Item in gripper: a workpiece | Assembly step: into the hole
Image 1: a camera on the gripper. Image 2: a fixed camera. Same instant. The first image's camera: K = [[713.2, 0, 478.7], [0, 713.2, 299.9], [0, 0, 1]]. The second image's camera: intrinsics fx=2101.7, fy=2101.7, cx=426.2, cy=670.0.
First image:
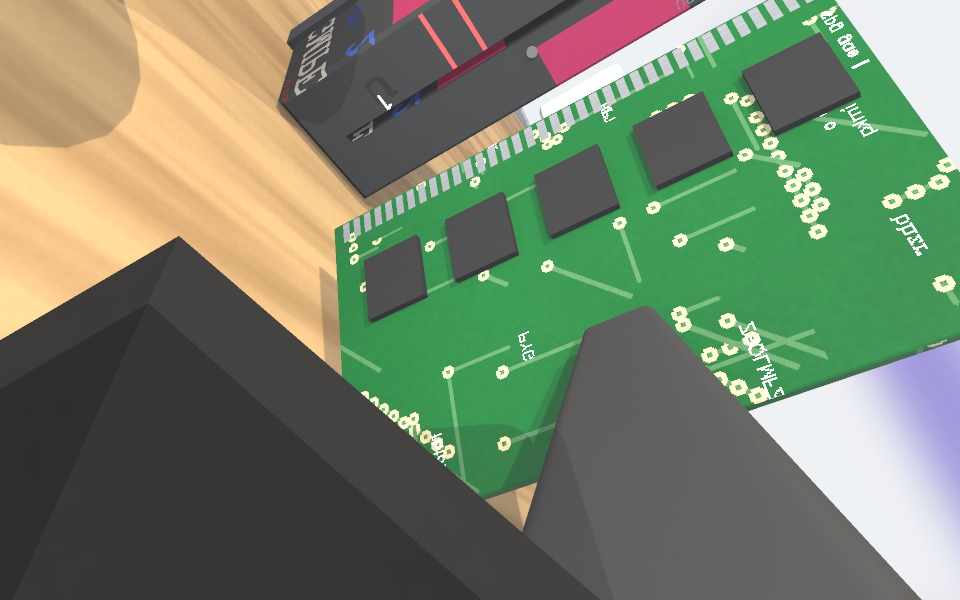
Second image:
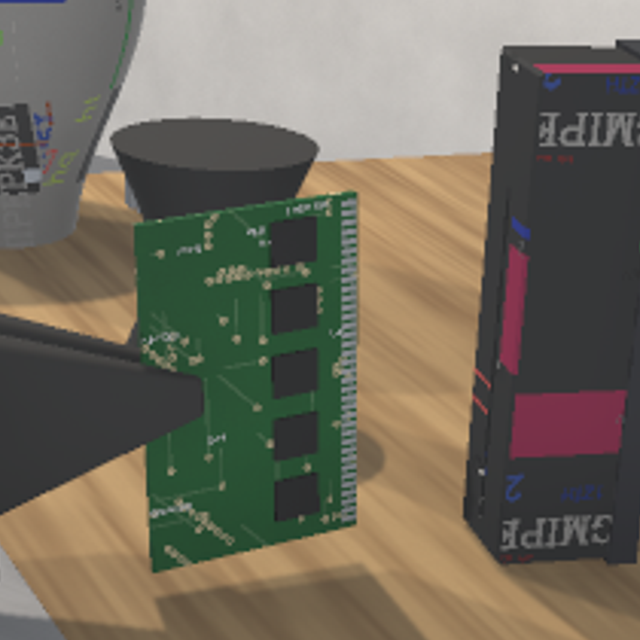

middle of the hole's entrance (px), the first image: [521, 33]
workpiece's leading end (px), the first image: [547, 120]
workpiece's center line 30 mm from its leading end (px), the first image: [599, 294]
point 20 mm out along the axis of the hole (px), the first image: [536, 85]
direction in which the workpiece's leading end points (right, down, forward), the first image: [-0.15, -0.82, 0.55]
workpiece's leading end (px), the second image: [355, 364]
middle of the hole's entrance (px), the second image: [494, 359]
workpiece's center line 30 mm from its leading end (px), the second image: [228, 389]
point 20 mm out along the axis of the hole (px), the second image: [405, 362]
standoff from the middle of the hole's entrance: 31.0 mm
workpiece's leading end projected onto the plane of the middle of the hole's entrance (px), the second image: [494, 359]
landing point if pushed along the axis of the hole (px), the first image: [521, 33]

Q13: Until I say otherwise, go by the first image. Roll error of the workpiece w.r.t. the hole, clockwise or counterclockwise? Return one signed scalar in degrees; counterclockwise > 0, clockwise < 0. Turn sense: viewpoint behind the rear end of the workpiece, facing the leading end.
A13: 0

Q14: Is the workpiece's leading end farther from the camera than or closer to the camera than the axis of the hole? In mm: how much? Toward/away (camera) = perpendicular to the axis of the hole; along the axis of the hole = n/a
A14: farther, 0.1 mm

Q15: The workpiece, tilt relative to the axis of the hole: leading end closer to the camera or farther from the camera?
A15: closer

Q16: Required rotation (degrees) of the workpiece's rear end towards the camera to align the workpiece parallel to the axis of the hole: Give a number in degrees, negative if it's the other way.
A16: 15
